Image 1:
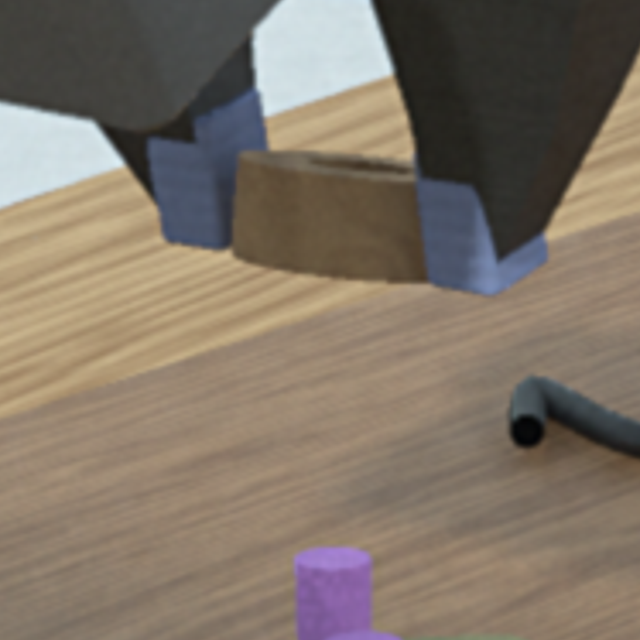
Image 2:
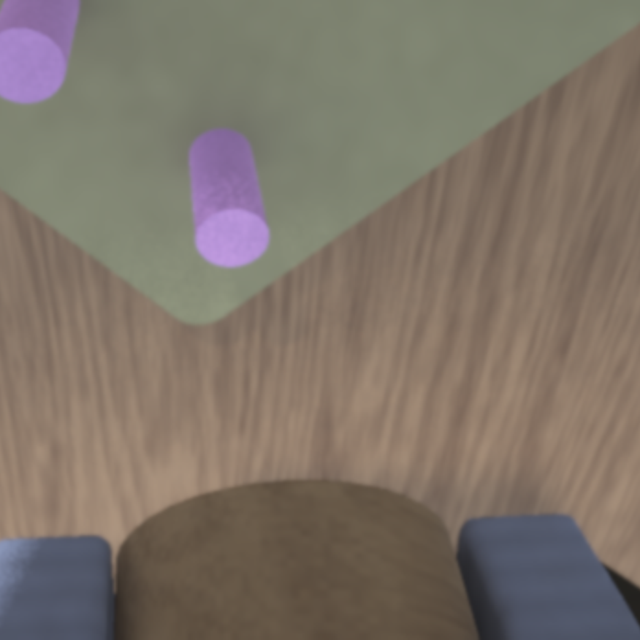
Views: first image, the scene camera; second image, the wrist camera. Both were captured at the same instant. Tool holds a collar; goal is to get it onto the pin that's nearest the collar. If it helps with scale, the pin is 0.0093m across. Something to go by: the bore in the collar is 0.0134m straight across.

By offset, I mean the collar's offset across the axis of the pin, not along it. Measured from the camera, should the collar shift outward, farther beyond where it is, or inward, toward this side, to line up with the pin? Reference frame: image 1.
Inward

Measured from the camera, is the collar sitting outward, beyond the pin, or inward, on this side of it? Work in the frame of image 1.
Outward

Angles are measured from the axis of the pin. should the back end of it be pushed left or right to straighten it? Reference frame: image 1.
left

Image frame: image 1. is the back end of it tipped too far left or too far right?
right

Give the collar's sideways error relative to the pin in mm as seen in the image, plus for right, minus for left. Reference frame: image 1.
+4 mm

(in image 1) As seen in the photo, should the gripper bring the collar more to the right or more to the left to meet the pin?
It should bring it more to the left.

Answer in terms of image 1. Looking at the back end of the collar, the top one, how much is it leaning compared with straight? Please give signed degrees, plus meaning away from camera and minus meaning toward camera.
+7°
